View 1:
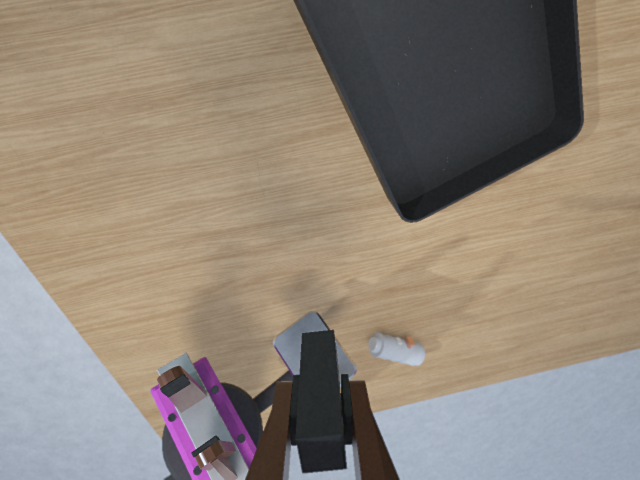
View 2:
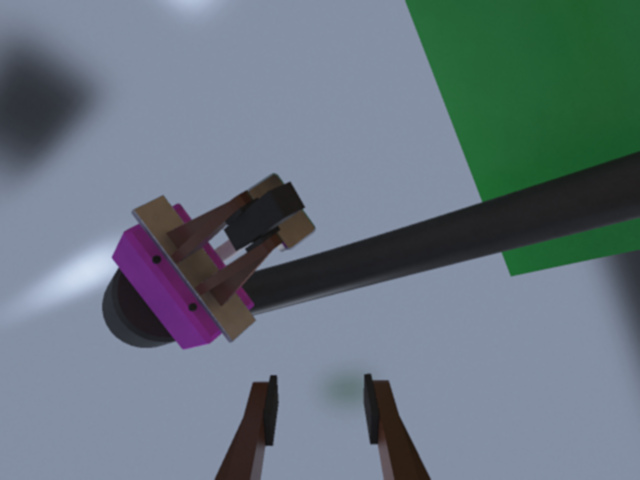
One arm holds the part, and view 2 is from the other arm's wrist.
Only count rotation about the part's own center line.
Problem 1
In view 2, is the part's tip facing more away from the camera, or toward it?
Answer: toward
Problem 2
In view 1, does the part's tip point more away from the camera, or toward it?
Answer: away
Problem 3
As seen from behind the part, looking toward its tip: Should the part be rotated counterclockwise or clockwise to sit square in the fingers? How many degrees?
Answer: 6° clockwise
